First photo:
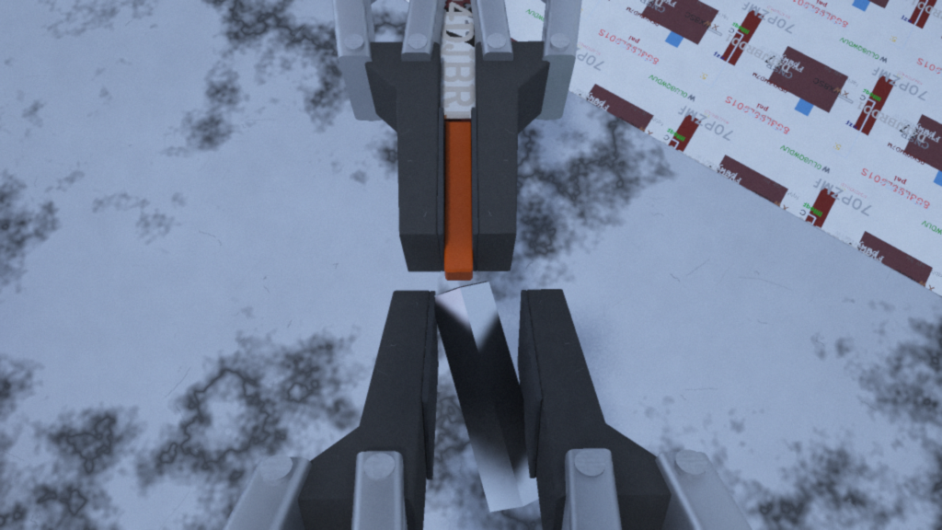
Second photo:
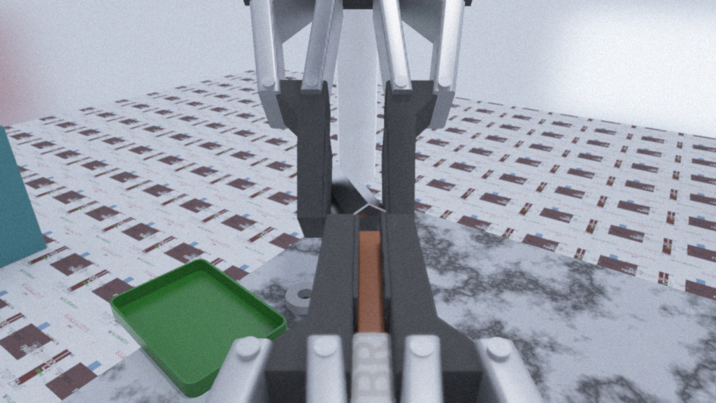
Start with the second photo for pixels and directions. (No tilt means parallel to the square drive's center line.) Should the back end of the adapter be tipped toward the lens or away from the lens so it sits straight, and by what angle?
Toward the lens, 13°
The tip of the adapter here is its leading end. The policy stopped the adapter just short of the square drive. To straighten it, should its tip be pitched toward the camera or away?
Its tip should be pitched away from the camera.
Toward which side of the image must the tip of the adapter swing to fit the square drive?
Left
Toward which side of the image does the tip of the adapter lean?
Right
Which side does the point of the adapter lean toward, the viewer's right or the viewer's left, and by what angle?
The viewer's right, 16°
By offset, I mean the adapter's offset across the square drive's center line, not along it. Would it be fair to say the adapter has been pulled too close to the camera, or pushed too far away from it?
pulled
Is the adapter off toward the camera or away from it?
toward
